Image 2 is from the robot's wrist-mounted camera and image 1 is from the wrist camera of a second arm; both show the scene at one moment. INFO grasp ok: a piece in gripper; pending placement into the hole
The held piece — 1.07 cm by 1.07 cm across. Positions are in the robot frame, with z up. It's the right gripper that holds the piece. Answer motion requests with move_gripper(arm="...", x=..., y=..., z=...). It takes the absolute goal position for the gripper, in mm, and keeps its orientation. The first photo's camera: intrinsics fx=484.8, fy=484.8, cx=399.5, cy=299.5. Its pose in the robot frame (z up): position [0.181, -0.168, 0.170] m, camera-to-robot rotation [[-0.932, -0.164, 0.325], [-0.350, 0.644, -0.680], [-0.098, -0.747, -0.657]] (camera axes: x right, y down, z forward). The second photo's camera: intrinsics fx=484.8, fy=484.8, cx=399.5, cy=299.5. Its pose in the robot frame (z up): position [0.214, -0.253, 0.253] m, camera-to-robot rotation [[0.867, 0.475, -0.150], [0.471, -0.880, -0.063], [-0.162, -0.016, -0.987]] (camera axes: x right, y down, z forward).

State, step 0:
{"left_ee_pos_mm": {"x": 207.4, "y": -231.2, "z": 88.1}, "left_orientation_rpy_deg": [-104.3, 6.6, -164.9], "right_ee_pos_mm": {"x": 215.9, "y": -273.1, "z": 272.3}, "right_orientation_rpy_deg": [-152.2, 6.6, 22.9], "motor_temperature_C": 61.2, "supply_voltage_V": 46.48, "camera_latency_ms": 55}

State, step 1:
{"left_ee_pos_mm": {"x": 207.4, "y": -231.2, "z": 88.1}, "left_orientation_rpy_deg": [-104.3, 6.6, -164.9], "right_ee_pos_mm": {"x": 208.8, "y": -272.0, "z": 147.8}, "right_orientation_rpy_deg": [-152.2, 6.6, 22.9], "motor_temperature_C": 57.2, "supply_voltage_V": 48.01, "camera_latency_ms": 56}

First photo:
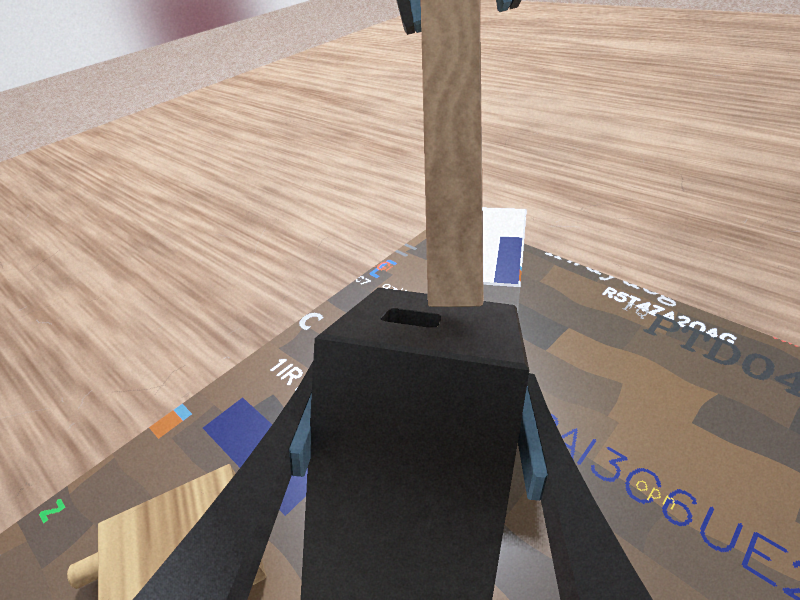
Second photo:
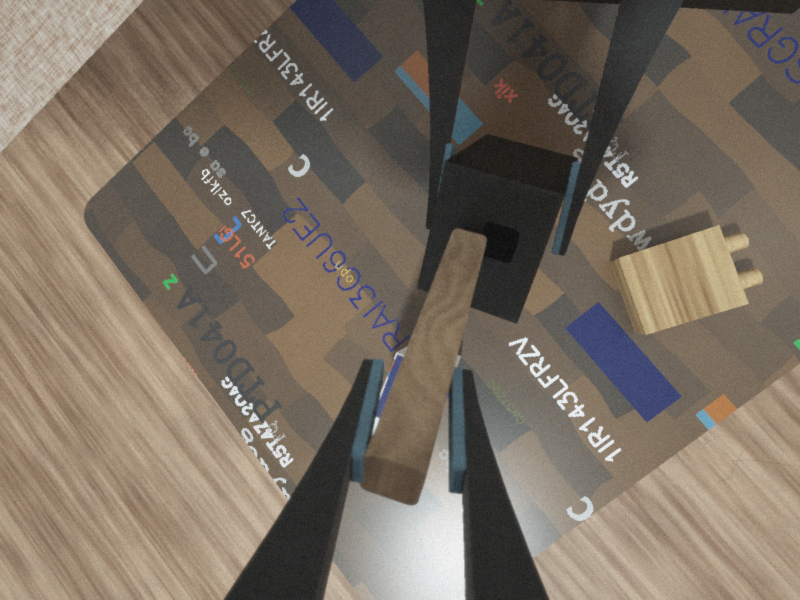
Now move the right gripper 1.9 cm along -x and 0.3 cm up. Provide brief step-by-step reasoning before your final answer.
Now at {"x": 208.8, "y": -272.0, "z": 147.8}
Move by {"x": -19.0, "y": 0.0, "z": 3.0}
x: 208.8 - 19.0 = 189.8
y: -272.0 + 0.0 = -272.0
z: 147.8 + 3.0 = 150.8
Answer: move_gripper(arm="right", x=189.8, y=-272.0, z=150.8)
